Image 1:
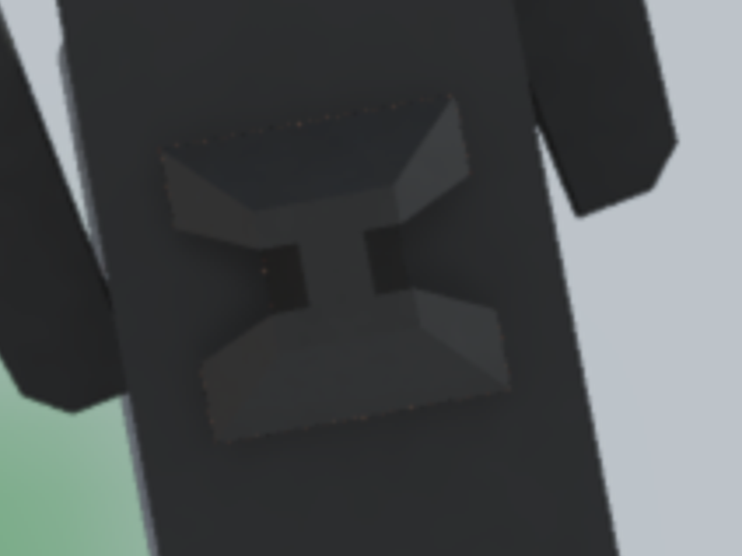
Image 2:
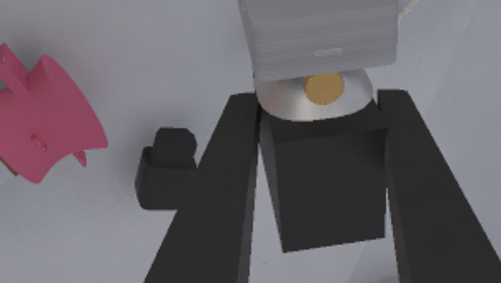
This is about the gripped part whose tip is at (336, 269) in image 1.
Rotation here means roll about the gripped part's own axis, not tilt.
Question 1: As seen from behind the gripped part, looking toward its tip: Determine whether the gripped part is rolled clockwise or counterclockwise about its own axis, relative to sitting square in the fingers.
Counterclockwise

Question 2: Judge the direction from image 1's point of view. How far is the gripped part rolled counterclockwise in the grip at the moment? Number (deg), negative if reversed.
-10.7

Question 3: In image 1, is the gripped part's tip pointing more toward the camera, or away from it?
Toward

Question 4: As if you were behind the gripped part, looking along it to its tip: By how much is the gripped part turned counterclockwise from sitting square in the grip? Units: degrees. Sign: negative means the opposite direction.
10.7

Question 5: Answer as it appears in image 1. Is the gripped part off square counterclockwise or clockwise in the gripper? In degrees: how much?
Clockwise, 10.7°

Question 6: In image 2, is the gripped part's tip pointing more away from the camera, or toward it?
Away
